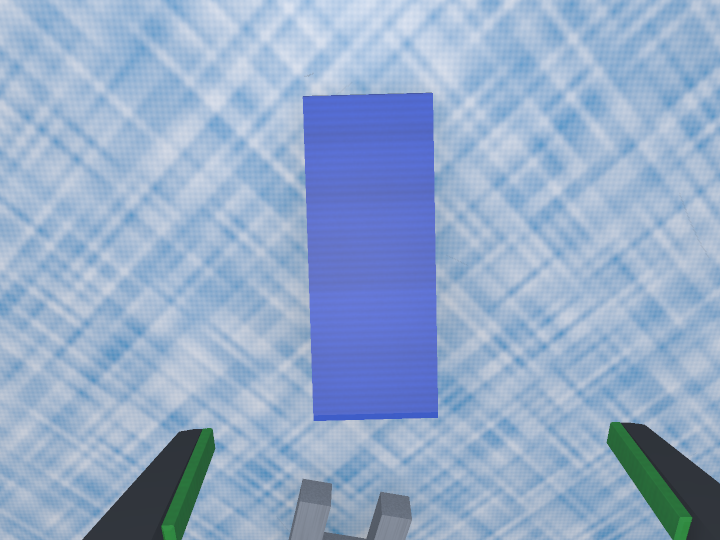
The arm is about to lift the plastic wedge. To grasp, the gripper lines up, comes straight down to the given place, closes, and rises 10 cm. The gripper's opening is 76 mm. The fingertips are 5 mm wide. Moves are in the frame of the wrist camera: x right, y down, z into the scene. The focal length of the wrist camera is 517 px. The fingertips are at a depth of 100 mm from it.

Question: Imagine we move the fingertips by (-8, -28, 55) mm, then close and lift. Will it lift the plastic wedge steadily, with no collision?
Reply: Yes

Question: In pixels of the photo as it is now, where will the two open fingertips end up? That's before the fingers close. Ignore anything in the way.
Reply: (239, 284) and (493, 280)
